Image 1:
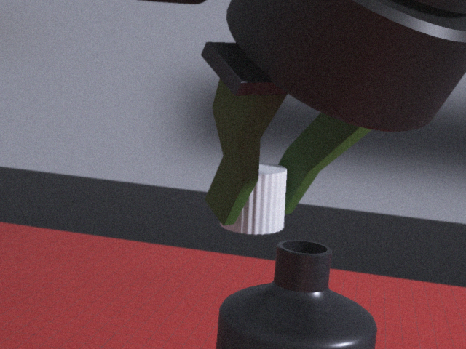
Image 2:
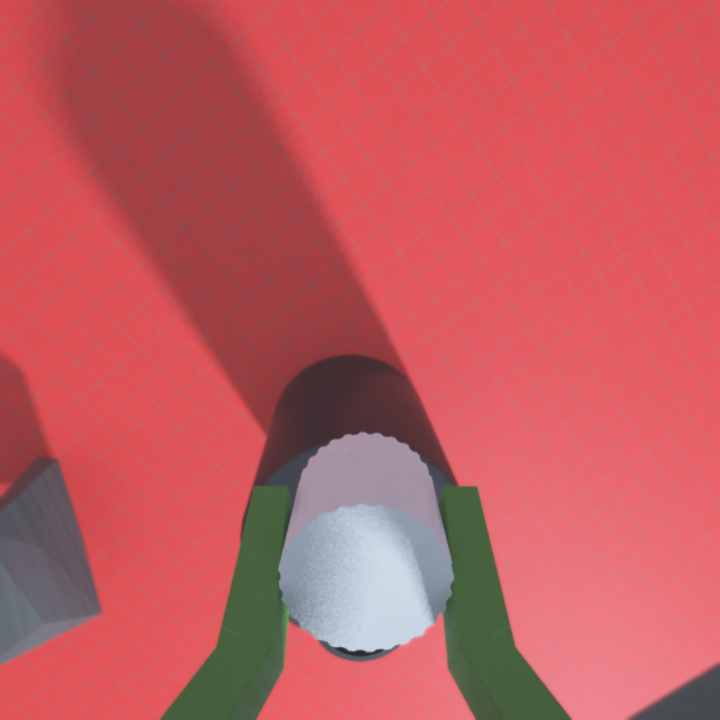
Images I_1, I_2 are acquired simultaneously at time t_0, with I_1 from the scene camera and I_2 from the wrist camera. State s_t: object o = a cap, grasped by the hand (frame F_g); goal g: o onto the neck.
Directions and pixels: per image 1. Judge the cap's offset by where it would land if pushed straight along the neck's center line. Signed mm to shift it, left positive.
-22.3 mm

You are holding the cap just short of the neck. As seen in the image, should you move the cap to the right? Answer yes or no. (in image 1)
Yes

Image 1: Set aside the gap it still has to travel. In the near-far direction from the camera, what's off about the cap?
It's too far from the camera.

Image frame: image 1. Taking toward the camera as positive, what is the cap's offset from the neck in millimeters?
-23.4 mm

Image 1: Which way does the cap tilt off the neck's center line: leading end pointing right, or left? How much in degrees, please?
2.1° right

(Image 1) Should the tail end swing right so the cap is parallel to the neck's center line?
yes

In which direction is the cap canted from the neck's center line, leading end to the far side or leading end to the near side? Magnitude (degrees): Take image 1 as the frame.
2.4° to the far side

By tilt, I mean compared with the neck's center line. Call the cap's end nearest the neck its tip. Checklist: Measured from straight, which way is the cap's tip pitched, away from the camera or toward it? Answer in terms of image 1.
The tip is pitched 2.4° away from the camera.
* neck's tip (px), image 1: [304, 247]
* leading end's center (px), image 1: [251, 225]
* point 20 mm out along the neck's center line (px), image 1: [309, 197]
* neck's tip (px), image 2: [362, 623]
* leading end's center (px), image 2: [365, 494]
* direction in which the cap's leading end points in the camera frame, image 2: [0.00, -0.28, 0.96]
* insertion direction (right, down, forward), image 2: [-0.06, -0.28, 0.96]
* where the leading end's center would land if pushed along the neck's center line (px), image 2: [365, 492]
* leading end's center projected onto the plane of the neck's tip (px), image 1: [251, 227]

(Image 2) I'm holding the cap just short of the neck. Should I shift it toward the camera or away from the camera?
I should shift it away from the camera.

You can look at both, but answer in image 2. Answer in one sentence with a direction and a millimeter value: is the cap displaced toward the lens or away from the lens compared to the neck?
It is displaced 32.2 mm toward the lens.
